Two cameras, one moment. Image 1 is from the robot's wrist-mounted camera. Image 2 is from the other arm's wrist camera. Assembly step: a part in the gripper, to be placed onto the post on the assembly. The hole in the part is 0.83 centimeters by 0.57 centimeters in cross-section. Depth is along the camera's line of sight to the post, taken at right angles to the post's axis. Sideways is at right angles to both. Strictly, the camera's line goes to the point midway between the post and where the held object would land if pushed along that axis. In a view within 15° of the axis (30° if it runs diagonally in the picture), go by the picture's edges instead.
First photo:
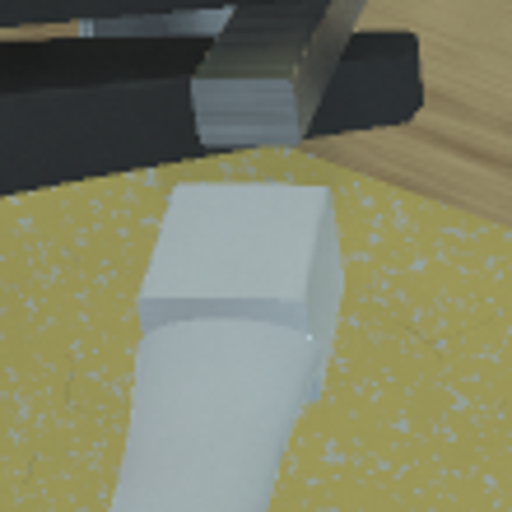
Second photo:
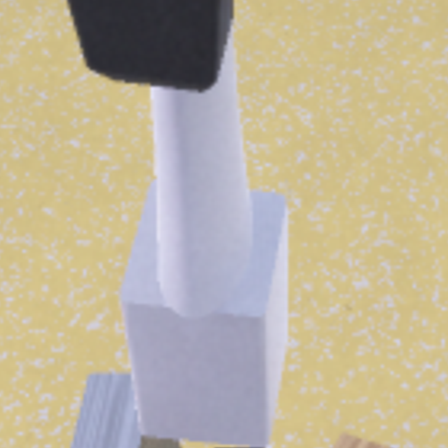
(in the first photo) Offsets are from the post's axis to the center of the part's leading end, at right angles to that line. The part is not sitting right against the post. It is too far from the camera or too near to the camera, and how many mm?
Too far from the camera, by 7.2 mm.

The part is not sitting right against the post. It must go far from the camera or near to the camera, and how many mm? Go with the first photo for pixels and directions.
Near to the camera, by 7.2 mm.

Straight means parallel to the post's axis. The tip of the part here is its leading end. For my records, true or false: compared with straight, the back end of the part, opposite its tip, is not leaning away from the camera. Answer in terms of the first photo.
False

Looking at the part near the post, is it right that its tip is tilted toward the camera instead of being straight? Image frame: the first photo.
Yes

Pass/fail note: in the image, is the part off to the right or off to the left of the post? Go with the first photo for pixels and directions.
Off to the right

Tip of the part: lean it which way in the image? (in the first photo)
Right

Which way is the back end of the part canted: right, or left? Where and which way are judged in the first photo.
It's canted right.

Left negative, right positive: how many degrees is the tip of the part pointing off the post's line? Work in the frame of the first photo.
-6°
